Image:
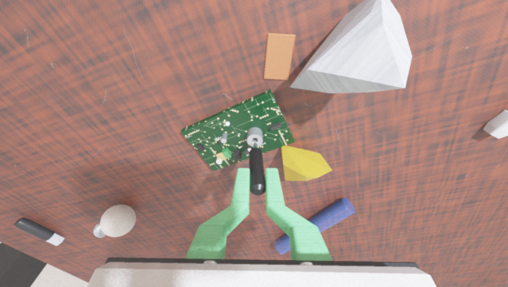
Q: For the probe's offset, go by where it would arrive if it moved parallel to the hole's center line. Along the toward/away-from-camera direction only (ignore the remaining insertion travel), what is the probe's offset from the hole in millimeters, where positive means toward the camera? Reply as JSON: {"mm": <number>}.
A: {"mm": 2.2}
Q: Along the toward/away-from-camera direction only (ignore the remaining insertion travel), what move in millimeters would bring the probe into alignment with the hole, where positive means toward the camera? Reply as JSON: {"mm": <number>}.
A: {"mm": -2.2}
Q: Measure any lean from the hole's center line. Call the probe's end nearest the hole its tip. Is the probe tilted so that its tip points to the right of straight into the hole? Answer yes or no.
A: no
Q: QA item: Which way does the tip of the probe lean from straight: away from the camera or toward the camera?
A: The tip leans 2° away from the camera.
